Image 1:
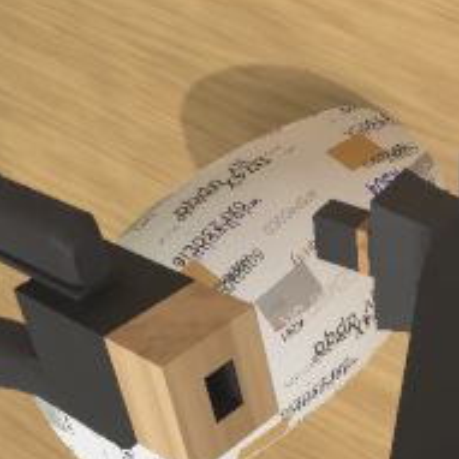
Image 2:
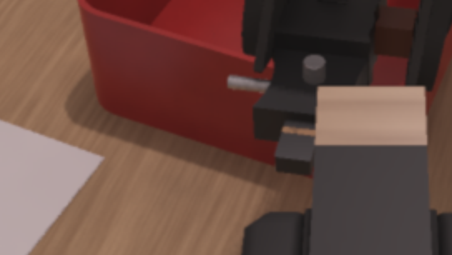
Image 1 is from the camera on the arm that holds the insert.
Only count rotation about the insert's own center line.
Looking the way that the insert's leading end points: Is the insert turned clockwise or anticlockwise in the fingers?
clockwise
